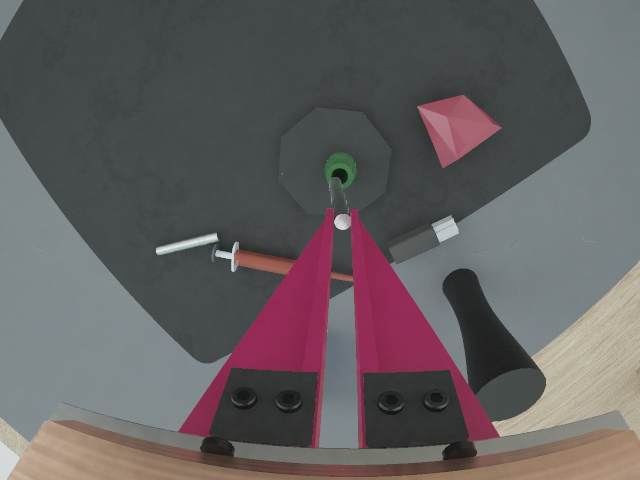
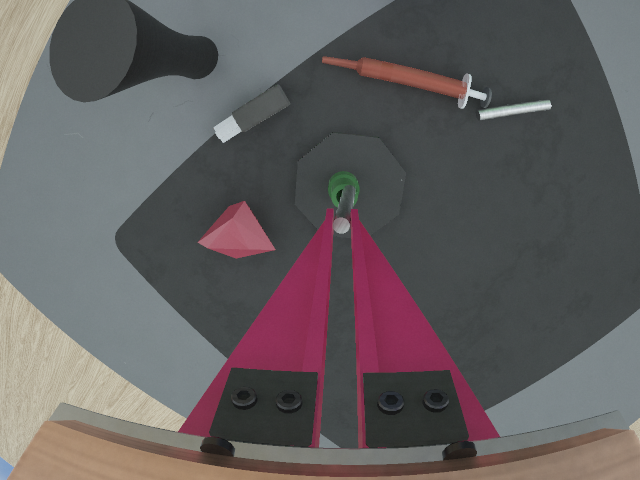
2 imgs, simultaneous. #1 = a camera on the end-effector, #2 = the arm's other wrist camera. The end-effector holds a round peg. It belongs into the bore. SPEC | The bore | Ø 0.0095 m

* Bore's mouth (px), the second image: (344,196)

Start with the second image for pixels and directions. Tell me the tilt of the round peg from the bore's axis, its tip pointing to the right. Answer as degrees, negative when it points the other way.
6

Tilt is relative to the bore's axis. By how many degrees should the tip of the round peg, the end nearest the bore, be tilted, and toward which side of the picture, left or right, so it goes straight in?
6° to the left
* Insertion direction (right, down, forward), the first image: [0.08, -0.41, 0.91]
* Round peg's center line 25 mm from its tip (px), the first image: (338,197)
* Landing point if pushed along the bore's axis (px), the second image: (349,190)

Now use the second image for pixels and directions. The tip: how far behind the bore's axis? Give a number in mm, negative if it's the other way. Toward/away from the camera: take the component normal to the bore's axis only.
-3
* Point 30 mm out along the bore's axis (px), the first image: (337,191)
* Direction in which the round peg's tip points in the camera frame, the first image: [-0.02, -0.44, 0.90]
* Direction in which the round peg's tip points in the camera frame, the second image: [0.14, -0.39, 0.91]
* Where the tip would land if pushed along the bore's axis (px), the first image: (335,182)
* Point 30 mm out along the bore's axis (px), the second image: (346,215)

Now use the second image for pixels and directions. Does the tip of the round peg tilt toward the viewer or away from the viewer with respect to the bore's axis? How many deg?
3° away
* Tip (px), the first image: (335,182)
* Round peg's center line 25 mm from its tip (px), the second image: (346,204)
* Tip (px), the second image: (349,191)
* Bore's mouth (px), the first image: (339,176)
